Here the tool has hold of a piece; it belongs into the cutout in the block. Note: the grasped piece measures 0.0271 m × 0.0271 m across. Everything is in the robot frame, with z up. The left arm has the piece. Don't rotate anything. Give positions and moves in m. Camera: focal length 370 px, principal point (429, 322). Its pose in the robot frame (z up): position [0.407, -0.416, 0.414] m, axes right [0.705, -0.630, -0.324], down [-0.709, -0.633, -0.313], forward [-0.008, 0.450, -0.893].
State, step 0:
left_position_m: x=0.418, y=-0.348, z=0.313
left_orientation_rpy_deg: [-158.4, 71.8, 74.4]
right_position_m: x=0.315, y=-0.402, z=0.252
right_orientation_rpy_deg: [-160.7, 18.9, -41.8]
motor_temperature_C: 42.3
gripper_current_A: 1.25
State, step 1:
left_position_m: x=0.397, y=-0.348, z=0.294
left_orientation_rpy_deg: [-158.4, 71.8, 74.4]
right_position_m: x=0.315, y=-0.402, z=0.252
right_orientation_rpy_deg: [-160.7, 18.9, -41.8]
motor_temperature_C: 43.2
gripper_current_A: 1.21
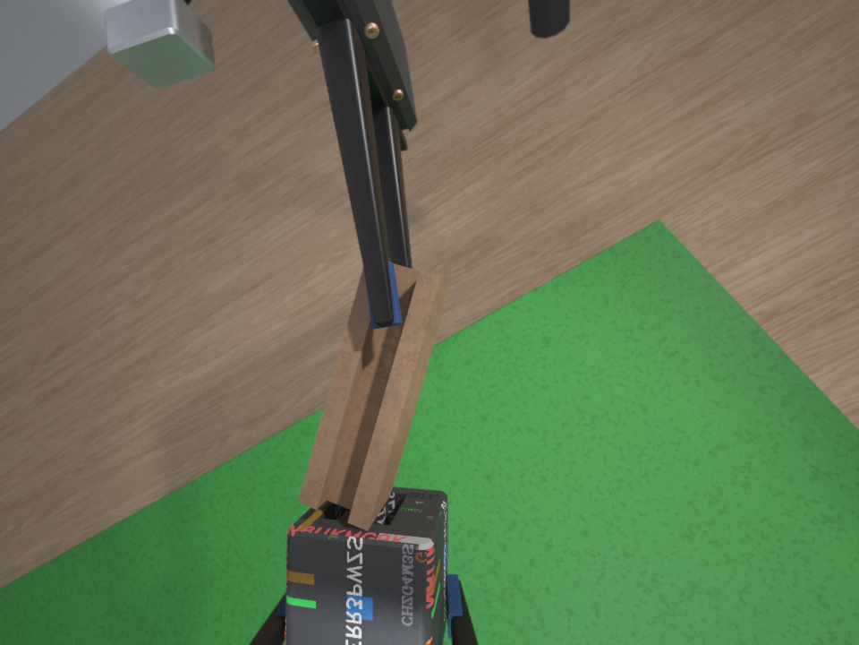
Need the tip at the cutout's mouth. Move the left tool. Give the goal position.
x=0.398, y=-0.352, z=0.286

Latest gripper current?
1.21 A
